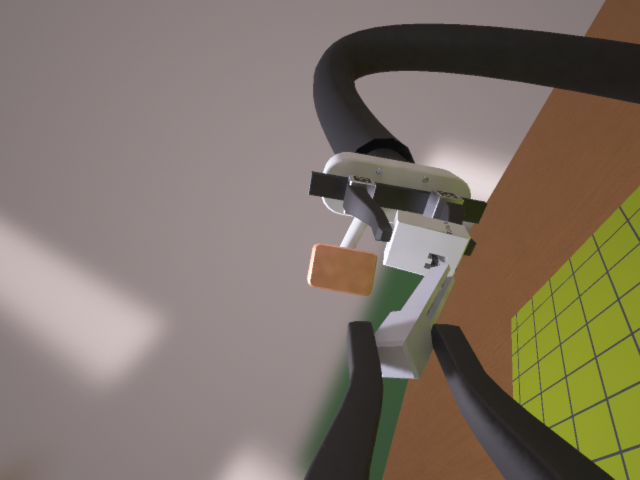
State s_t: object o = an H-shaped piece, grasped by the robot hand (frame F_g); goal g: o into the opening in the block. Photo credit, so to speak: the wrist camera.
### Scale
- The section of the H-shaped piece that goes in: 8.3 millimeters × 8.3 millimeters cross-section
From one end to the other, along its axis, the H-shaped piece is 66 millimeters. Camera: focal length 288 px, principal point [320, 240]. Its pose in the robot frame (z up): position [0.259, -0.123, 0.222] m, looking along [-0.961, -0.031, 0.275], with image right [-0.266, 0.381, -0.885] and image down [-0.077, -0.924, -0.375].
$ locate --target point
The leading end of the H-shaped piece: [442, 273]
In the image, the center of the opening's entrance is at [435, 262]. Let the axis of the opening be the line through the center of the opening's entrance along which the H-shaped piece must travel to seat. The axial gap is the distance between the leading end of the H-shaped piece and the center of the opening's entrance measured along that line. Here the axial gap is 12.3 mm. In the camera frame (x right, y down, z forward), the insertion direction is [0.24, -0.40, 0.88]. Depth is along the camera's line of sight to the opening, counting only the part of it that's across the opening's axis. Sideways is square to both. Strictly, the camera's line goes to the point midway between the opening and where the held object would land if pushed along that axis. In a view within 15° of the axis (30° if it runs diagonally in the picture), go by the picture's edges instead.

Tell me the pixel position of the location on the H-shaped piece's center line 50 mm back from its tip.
[409, 331]
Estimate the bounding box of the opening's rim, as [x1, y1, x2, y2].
[424, 253, 447, 272]
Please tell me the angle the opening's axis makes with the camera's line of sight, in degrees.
28 deg
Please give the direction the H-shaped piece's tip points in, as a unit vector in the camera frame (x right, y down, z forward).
[0.55, -0.28, 0.79]
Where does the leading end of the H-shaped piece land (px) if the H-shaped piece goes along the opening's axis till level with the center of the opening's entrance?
[439, 261]
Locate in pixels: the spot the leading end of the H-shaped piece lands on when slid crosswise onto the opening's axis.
[438, 275]
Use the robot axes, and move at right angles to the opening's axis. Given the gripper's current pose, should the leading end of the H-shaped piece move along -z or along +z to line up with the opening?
+z
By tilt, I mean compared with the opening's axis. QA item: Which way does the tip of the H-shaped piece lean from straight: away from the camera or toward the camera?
The tip leans 11° away from the camera.
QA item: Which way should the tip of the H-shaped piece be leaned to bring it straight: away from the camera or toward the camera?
The tip should be leaned 11° toward the camera.
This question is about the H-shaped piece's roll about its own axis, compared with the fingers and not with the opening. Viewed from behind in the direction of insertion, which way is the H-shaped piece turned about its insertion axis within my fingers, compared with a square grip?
Anticlockwise
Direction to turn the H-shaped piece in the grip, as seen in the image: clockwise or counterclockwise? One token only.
clockwise
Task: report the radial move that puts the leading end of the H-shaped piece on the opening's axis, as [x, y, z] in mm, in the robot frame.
[-0.4, -1.4, 1.5]
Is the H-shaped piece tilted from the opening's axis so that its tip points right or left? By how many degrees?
Right, 17 deg
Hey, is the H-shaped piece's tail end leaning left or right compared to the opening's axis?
Left
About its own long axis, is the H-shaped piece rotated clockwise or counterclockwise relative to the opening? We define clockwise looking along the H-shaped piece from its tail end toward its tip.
Counterclockwise
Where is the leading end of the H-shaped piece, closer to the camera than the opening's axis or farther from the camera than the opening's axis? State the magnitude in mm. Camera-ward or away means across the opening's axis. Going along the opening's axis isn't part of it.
Closer, 0.4 mm
